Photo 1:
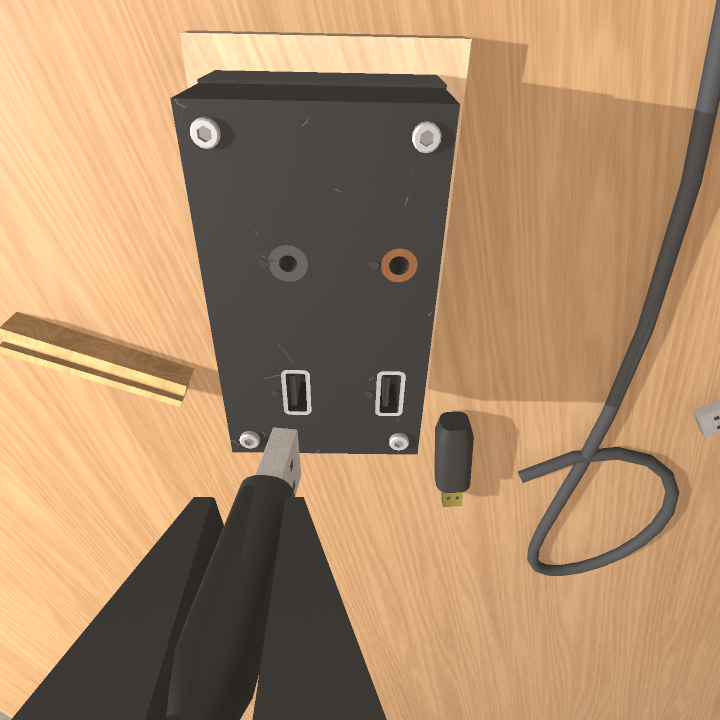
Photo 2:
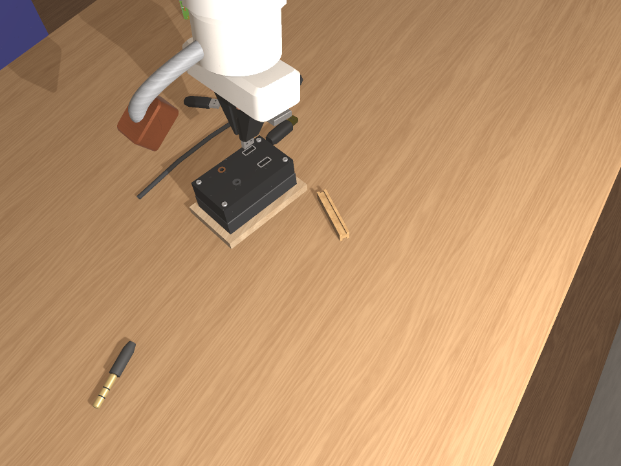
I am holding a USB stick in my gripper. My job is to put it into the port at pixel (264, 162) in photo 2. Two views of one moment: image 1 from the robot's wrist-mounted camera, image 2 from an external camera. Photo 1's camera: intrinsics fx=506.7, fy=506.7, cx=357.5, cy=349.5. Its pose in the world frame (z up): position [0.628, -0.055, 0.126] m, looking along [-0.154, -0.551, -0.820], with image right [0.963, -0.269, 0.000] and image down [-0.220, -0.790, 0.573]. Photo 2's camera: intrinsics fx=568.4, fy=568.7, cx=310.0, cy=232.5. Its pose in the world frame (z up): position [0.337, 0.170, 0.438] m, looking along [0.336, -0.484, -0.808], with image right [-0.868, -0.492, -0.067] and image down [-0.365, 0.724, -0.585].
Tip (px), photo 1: (287, 451)
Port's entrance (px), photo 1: (296, 393)
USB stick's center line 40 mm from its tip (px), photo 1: (209, 691)
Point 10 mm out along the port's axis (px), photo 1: (292, 420)
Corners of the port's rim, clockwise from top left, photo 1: (285, 373), (305, 373), (307, 411), (288, 411)
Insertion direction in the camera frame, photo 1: [0.00, -0.57, 0.82]
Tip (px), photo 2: (248, 144)
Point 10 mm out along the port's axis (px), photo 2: (262, 155)
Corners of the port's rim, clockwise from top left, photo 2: (257, 164), (267, 157), (270, 159), (261, 166)
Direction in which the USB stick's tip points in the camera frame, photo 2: [-0.01, 0.51, 0.86]
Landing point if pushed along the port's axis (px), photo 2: (253, 167)
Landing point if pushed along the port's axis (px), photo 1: (303, 351)
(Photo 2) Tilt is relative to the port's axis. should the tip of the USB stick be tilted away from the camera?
no
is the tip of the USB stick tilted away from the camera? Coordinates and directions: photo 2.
yes
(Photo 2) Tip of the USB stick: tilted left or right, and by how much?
Left by 3°
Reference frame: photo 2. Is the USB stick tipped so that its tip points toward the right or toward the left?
Its tip points toward the left.
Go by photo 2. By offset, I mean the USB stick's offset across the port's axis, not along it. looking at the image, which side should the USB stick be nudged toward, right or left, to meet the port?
right
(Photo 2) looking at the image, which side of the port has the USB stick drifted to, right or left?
left
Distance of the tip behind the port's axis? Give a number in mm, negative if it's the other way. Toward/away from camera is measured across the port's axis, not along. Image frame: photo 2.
-4.9
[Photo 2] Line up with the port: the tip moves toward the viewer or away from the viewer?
Away
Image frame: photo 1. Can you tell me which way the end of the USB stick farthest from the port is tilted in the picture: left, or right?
Left
